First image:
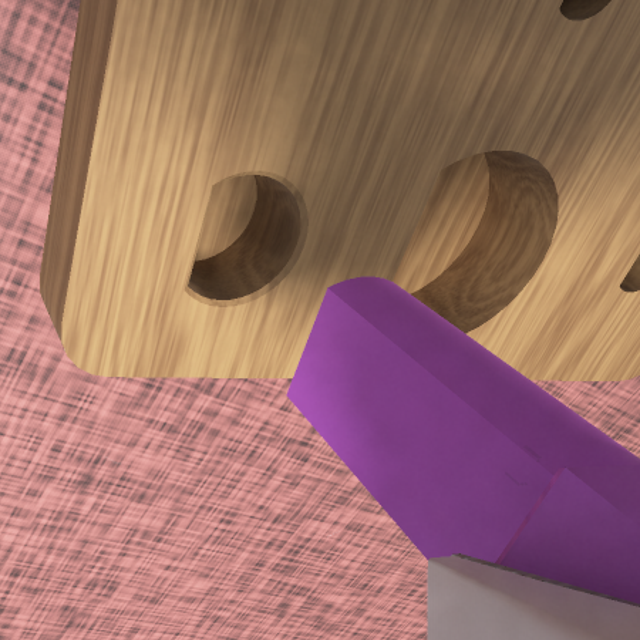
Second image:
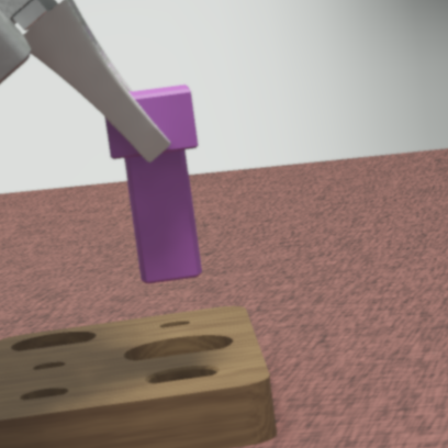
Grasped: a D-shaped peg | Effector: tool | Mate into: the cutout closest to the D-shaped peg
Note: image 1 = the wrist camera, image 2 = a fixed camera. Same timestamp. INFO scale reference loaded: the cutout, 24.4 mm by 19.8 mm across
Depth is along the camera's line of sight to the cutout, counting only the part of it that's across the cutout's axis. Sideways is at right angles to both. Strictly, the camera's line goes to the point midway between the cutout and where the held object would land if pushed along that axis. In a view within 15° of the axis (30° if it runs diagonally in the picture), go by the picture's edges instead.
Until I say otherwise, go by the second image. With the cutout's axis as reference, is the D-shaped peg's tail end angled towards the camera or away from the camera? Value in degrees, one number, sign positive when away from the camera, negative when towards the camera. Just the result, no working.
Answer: 0

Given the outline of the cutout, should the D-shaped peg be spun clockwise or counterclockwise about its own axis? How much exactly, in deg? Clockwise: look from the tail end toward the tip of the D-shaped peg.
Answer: 0 degrees

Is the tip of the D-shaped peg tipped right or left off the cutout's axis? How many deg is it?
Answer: 0 degrees
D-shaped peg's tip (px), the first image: (339, 341)
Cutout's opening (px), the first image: (240, 242)
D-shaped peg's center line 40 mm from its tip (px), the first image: (558, 542)
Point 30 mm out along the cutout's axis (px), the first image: (326, 320)
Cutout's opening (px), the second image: (182, 374)
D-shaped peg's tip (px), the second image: (172, 278)
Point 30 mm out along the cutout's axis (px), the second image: (170, 290)
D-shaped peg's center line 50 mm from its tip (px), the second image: (152, 135)
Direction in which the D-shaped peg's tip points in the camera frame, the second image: [0.13, 0.98, 0.16]
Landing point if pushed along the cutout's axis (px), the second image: (185, 374)
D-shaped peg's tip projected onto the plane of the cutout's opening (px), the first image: (239, 248)
